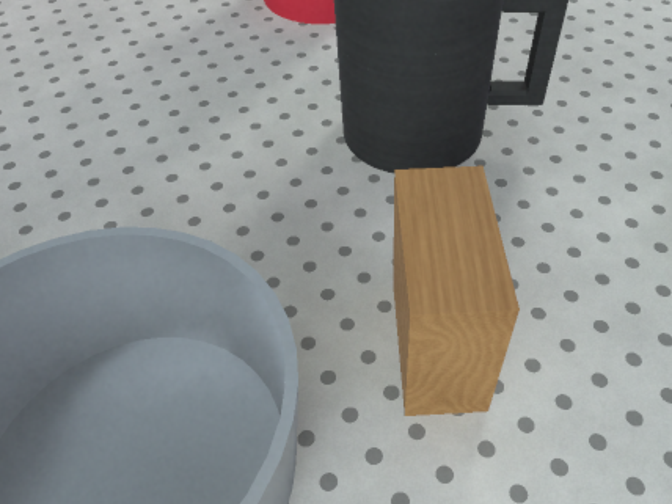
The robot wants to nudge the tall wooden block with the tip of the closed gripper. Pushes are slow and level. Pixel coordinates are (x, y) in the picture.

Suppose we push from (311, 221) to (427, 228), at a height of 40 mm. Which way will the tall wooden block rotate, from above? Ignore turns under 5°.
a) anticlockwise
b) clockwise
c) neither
b
